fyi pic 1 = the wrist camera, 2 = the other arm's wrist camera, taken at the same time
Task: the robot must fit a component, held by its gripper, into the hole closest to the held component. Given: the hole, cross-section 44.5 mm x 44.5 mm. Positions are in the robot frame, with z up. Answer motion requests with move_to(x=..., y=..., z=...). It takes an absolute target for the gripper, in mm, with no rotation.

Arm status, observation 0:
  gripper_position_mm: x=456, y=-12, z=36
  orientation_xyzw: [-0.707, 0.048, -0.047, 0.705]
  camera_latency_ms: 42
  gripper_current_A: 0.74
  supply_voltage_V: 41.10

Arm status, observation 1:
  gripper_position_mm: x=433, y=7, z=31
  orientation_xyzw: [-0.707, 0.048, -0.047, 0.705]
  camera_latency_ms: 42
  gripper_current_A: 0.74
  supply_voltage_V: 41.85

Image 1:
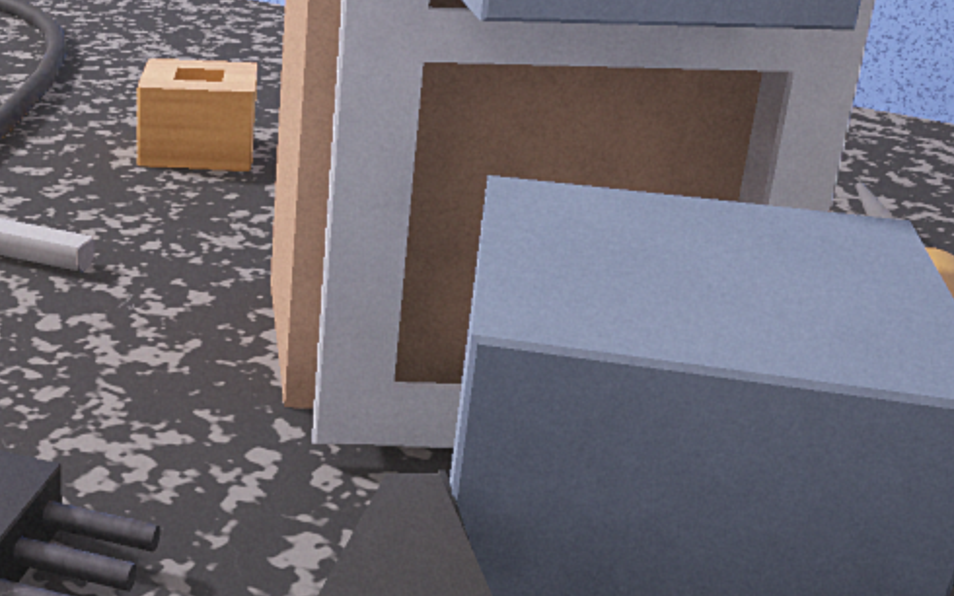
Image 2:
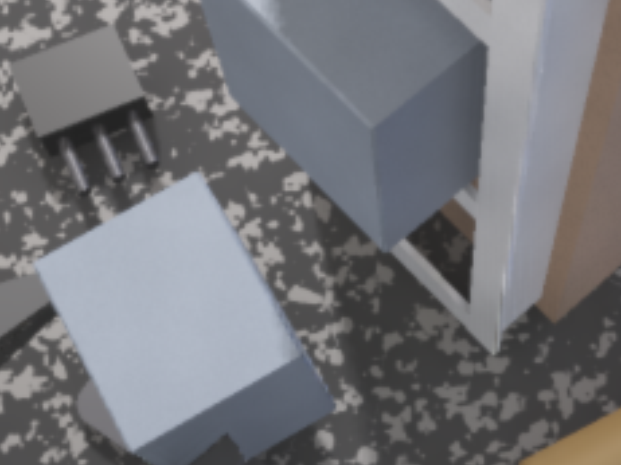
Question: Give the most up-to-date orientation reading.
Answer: [-0.707, 0.048, -0.047, 0.705]
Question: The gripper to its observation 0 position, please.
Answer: move_to(x=456, y=-12, z=36)
